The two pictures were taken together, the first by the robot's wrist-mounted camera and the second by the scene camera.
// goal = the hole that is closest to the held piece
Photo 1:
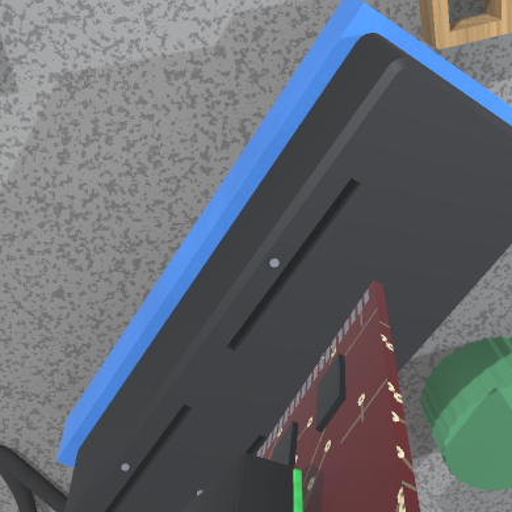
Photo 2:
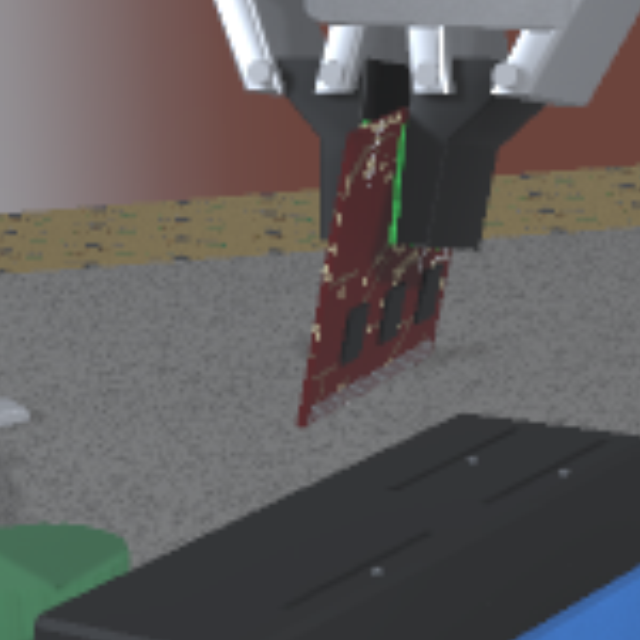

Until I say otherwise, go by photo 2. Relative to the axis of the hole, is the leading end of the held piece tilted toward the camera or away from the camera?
away

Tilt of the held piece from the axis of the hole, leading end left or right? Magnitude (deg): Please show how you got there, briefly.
Leading end at (365, 389)
20 mm back along its center line: (384, 290)
If it were straight, that would be at (361, 284)
The difference has a component of 22.6 px right
At about 5.52 px/mm, that's 22.6 / 5.52 = 4.1 mm
Its tail end leans asin(4.1 / 20) = 12° that way, so its leading end points left
Final answer: left, 12°

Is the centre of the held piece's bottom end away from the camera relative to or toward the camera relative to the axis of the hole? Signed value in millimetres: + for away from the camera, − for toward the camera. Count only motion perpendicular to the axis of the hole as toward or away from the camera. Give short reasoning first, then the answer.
Photo 2: leading end at (365, 389), hole at (359, 568)
Photo 1: leading end at (303, 392), hole at (289, 270)
Let g be the gap along the axis, d the offset away from photo 2's camera, and s the offset to the right in photo 2
s ≈ 2.4 mm
In photo 2 it looks 33.3 mm out along the axis: 0.95 g + 0.33 d = 33.3
In photo 1 it looks 20.7 mm out along the axis: 0.54 g + 0.82 d - 0.17 s = 20.7
Solving: g = 33.9 mm, d = 3.4 mm
Final answer: 3.4

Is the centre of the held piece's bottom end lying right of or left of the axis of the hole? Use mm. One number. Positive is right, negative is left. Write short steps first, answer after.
Leading end at (365, 389), hole at (359, 568)
Gap along the axis ≈ 34.1 mm
Pushed straight in, it lands at (372, 562)
Its miss has a component of 12.9 px right
Scale that way ≈ 5.29 px/mm
Offset = 12.9 / 5.29 = 2.4 mm
Final answer: 2.4

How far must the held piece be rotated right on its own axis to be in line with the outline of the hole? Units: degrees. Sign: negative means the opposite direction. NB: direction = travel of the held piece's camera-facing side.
-5

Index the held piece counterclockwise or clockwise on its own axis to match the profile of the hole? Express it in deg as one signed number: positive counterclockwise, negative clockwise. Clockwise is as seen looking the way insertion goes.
-5
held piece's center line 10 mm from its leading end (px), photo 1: (299, 430)
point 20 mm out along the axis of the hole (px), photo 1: (304, 325)
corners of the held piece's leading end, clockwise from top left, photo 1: (372, 281), (380, 286), (243, 488), (236, 484)
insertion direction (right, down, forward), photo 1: [-0.10, -0.44, 0.89]
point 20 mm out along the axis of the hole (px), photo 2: (355, 468)
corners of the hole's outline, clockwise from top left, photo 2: (278, 607), (424, 531), (435, 532), (289, 609)
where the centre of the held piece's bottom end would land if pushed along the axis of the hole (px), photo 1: (278, 283)

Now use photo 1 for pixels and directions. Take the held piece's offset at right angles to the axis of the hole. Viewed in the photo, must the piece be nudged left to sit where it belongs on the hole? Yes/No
No

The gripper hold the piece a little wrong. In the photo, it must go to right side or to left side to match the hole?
Right side
